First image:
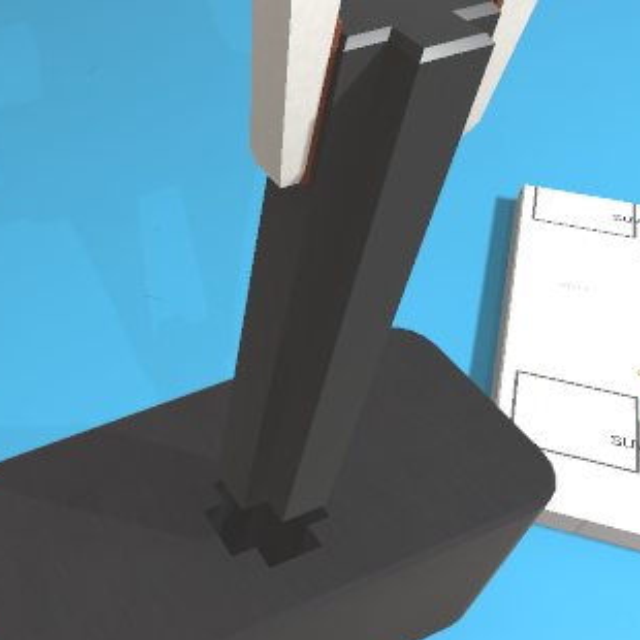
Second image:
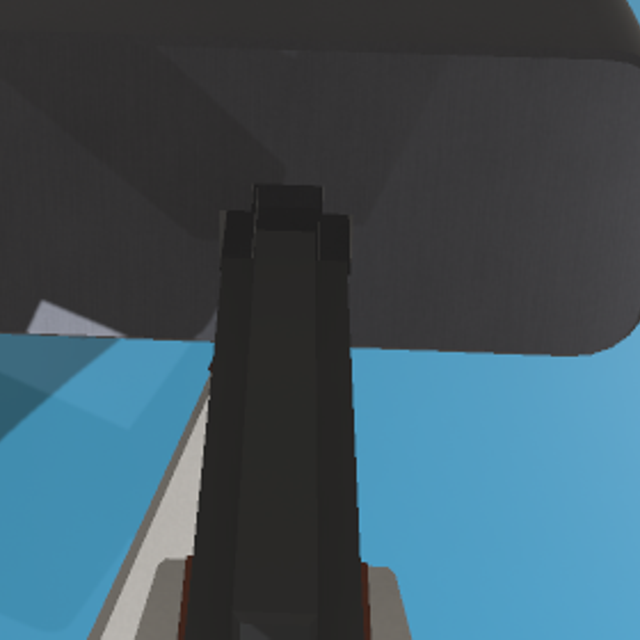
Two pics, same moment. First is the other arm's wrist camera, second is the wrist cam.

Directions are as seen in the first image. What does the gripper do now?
It's lined up and straight, so push it straight in.
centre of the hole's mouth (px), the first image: (266, 513)
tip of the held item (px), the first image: (275, 476)
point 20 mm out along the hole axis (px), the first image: (284, 442)
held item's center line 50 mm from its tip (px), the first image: (344, 214)
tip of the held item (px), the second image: (284, 281)
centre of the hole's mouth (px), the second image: (285, 242)
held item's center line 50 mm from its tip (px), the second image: (277, 526)
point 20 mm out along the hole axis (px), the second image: (282, 319)
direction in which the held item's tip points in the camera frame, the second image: [0.04, -0.42, 0.91]
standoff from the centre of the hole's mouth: 10.7 mm
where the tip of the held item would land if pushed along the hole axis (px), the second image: (286, 241)
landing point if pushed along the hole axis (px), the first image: (265, 513)
